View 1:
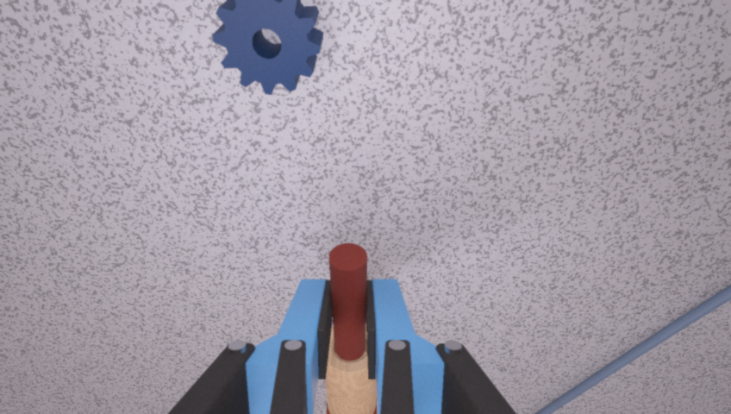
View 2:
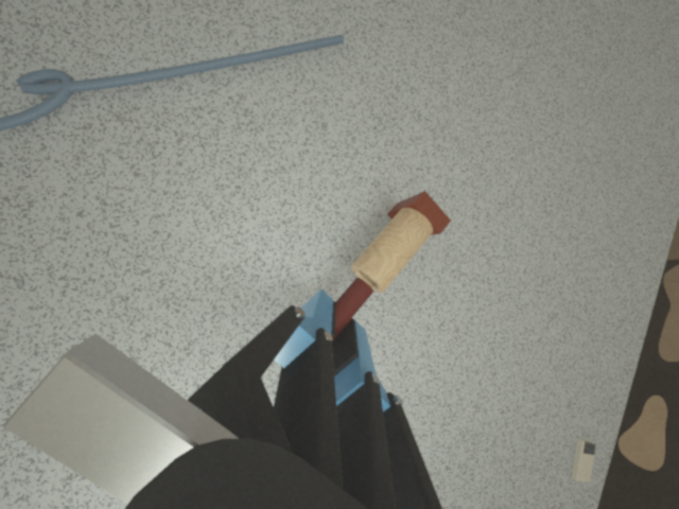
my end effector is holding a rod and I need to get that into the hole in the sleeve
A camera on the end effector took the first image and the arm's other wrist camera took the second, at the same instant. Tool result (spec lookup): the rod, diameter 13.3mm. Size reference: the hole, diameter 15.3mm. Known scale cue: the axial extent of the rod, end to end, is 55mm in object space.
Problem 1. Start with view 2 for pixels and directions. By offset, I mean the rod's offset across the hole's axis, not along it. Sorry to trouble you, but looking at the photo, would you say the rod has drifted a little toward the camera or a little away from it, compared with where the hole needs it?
toward

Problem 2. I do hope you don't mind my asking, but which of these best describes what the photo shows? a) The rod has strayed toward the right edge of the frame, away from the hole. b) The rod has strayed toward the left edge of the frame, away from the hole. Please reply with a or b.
a
